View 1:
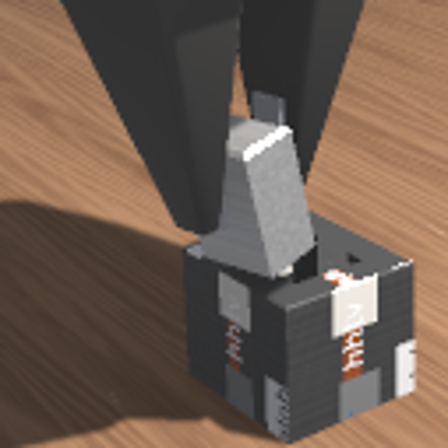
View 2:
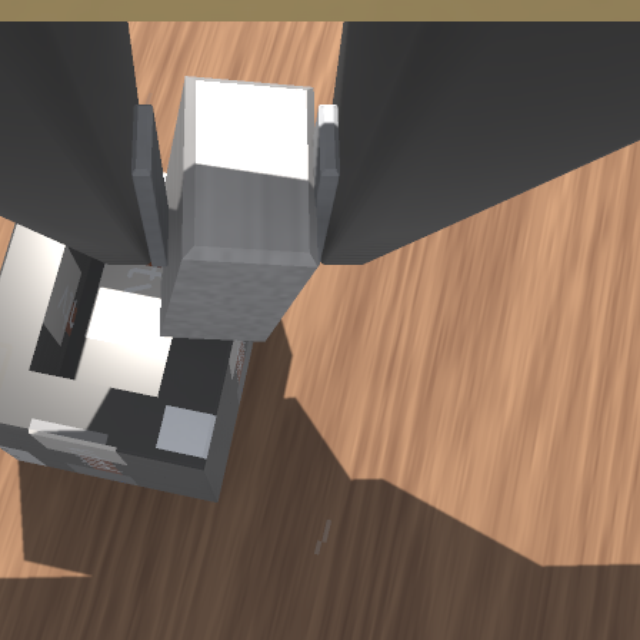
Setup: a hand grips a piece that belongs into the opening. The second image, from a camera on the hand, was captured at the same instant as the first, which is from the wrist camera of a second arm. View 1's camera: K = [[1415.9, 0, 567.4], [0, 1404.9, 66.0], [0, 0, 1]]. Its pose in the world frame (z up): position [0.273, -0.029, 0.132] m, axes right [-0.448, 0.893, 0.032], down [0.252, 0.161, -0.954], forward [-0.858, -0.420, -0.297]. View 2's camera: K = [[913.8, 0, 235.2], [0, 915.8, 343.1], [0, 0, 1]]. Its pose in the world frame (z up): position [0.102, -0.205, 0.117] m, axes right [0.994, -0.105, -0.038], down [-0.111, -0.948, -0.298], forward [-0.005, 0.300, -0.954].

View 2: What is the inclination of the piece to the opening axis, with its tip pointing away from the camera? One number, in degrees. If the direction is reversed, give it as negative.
5

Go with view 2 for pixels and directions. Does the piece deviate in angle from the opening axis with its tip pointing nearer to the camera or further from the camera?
further

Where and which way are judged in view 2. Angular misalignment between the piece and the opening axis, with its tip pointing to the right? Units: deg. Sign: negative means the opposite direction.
-10

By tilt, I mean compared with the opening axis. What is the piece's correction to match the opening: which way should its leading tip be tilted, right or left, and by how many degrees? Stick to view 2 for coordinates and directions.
Right, 10 degrees

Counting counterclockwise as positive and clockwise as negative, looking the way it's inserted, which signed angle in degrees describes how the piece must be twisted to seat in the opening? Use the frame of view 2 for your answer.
-12°
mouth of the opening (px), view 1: (297, 254)
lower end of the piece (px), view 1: (260, 255)
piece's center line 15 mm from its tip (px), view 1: (242, 178)
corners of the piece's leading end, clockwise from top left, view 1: (211, 259), (249, 232), (309, 250), (272, 278)
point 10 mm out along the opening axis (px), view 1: (296, 201)
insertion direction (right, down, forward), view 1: [-0.03, 0.95, 0.30]
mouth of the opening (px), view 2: (115, 299)
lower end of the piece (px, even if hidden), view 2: (212, 268)
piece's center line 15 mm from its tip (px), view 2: (234, 209)
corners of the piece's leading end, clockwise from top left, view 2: (170, 202), (254, 207), (255, 335), (167, 331)
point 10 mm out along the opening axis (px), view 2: (98, 264)
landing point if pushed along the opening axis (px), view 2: (214, 283)
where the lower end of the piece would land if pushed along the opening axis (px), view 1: (261, 278)

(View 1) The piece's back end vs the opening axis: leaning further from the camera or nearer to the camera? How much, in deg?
nearer, 7°

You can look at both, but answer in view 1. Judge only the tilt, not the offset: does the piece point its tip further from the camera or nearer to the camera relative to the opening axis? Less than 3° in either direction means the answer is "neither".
further
